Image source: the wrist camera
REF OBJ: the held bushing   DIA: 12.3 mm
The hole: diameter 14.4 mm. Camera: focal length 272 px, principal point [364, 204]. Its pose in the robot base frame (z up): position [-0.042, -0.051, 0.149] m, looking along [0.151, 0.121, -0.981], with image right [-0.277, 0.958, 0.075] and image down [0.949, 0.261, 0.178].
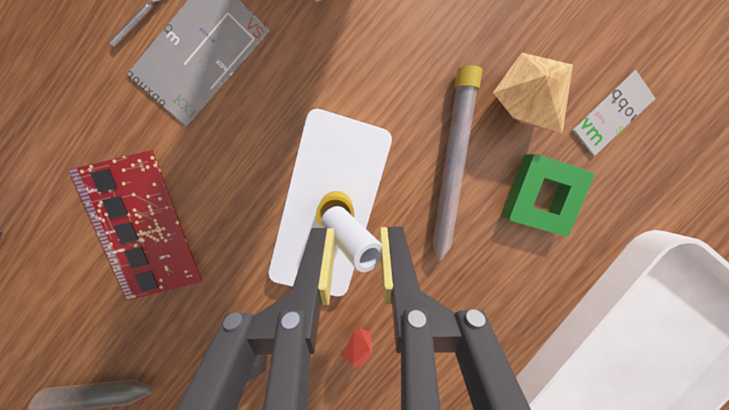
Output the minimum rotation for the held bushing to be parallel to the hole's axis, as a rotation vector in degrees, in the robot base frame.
[29, -8, 0]

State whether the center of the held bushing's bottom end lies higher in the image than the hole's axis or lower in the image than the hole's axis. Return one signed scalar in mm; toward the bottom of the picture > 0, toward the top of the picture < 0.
0

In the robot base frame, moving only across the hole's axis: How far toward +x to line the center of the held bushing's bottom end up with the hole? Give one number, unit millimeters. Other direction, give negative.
0

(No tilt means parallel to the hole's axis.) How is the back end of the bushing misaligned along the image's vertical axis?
Tilted down

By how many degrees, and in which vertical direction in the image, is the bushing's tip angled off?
15° up

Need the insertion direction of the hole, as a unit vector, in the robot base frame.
[0.00, 0.00, -1.00]

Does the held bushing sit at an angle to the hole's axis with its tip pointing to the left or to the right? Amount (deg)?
left, 25°
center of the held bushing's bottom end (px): [334, 219]
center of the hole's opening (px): [335, 215]
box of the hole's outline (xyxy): [319, 199, 350, 230]
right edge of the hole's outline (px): [351, 214]
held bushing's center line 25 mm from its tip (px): [363, 250]
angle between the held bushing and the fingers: 31°
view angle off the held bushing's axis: 37°
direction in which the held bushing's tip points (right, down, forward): [-0.49, -0.40, 0.77]
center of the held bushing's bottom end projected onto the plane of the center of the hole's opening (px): [335, 215]
